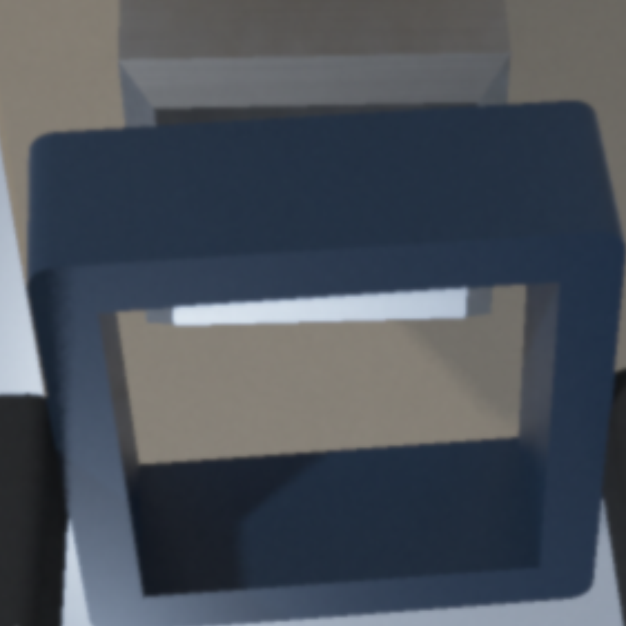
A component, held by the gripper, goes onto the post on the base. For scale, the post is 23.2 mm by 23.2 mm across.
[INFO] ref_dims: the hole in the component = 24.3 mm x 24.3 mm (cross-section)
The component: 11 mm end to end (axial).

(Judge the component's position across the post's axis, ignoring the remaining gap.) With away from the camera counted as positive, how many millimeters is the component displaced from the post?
-1.5 mm
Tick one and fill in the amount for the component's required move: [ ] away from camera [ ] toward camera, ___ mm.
Away from camera, 1.5 mm
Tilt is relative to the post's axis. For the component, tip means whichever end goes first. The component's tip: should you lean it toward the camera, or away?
toward
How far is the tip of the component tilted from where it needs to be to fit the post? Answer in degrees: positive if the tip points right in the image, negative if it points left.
-2°
